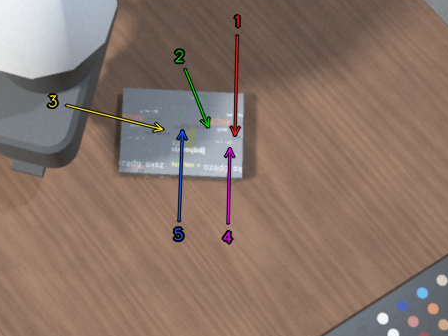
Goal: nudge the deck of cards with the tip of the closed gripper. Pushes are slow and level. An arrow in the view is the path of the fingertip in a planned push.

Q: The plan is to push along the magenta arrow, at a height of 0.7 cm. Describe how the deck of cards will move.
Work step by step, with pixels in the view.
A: The push goes from [228, 223] to [229, 148].
In the view, it goes mostly up.
The center of mass is at [181, 134].
The push's line passes right of the center of mass.
Pushing up, right of the center of mass, turns it counterclockwise.
Answer: It slides, and turns counterclockwise by about 25° (seen from above).
